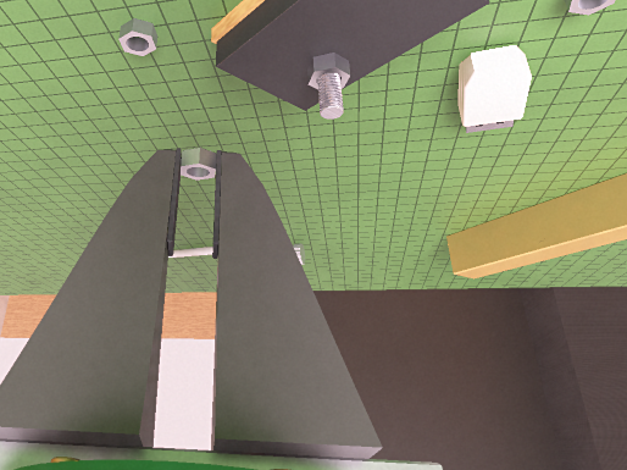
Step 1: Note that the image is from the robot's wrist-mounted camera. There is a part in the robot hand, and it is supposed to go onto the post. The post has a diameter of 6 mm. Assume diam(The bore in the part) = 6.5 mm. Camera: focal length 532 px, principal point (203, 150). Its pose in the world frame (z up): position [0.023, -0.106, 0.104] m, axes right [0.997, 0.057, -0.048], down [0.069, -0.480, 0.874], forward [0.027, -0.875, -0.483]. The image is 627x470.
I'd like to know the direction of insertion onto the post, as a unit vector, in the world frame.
[0.00, 0.00, -1.00]
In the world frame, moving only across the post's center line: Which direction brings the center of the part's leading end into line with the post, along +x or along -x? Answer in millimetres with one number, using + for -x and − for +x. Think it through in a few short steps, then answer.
Move right ≈ 35.2 mm, along [0.99, 0.16, 0.00]
Move farther from the camera ≈ -14.4 mm, along [0.16, -0.99, 0.00]
x: 35.2 × 0.99 + -14.4 × 0.16 = 32.5 mm
So: -32.5
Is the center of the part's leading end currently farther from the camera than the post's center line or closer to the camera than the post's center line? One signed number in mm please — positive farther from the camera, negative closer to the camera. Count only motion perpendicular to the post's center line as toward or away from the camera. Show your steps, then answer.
Leading end at (199, 155), post at (331, 113)
Gap along the axis ≈ 4.2 mm
Pushed straight on, it lands at (199, 142)
Its miss has a component of 27.9 px farther from the camera
Scale that way ≈ 1.94 px/mm
Offset = 27.9 / 1.94 = 14.4 mm
So: 14.4
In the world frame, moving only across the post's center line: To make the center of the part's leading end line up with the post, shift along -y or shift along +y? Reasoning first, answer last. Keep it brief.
Move right ≈ 35.2 mm, along [0.99, 0.16, 0.00]
Move farther from the camera ≈ -14.4 mm, along [0.16, -0.99, 0.00]
y: 35.2 × 0.16 + -14.4 × -0.99 = 19.9 mm
So: +y
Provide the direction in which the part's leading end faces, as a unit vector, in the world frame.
[0.01, 0.03, -1.00]
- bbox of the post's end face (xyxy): [320, 107, 343, 119]
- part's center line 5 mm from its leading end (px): (197, 171)
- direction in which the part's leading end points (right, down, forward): [0.06, -0.89, 0.46]
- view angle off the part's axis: 64°
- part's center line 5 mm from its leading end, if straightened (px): (198, 171)
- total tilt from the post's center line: 2°
